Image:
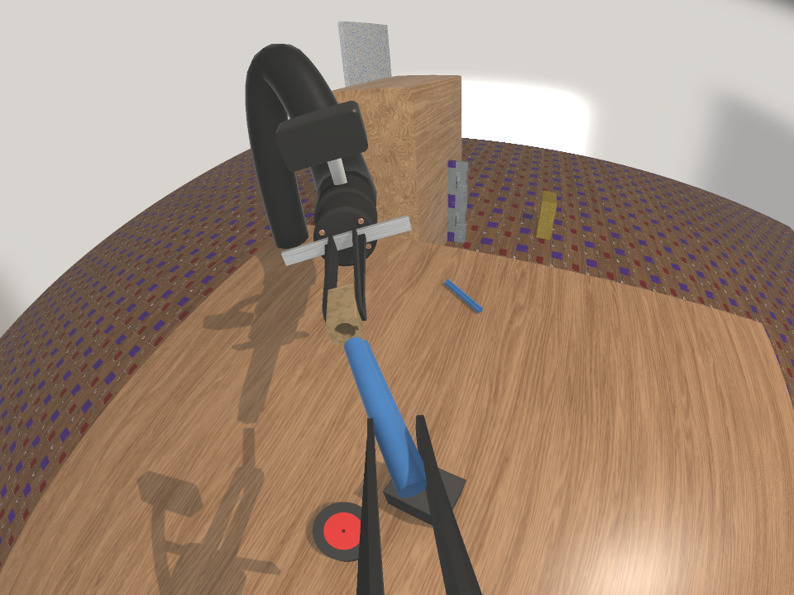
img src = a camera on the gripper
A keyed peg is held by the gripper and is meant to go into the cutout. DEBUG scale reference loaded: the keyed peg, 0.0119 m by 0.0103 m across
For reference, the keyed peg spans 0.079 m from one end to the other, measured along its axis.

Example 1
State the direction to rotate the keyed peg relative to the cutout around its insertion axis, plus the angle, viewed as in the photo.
counterclockwise, 7.2°
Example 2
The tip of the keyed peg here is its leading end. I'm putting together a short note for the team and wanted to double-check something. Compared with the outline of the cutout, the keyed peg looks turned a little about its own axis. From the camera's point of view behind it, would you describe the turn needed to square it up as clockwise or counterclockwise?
Counterclockwise
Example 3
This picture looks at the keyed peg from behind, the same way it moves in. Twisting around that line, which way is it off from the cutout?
Clockwise.
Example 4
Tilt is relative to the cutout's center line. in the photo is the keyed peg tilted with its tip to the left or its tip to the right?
left
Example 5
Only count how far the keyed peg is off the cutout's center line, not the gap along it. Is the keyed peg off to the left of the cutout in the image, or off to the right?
It's off to the right.
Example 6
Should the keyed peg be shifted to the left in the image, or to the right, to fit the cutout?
It should be shifted to the left.
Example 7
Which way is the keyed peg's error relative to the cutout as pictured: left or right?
Right
